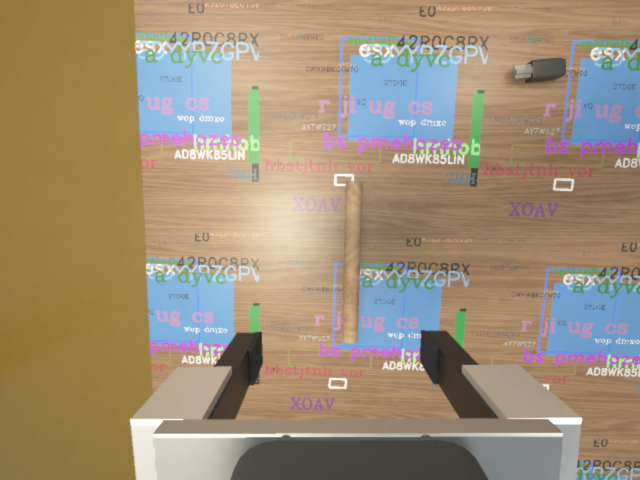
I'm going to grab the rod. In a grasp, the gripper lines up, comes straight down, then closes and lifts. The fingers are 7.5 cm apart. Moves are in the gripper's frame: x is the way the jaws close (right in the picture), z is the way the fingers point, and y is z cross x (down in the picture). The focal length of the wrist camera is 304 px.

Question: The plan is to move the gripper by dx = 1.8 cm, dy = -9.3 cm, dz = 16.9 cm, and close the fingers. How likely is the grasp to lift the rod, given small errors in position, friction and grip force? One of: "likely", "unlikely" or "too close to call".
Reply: likely

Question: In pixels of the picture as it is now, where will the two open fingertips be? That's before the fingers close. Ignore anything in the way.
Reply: [311, 178] and [386, 176]

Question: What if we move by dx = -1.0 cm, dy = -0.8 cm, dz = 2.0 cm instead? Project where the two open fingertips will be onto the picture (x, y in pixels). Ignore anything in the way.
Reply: [251, 316] and [389, 314]

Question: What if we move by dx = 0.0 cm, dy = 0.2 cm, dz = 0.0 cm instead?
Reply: [262, 351] and [419, 350]
